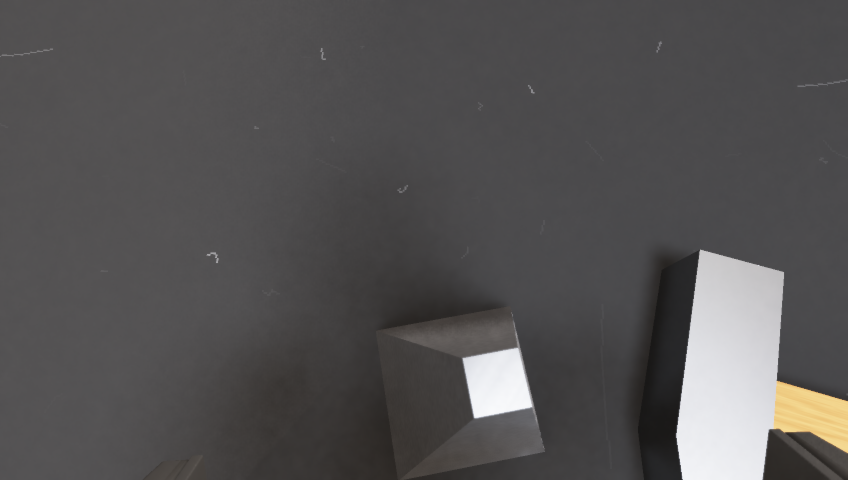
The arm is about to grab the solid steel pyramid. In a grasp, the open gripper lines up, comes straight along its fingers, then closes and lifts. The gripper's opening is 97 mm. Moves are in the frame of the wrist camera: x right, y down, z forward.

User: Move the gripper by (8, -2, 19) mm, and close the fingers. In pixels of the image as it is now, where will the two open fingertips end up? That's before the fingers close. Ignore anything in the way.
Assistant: (287, 426) and (737, 406)

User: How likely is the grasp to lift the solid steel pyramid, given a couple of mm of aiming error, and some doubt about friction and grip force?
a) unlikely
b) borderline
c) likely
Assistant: b
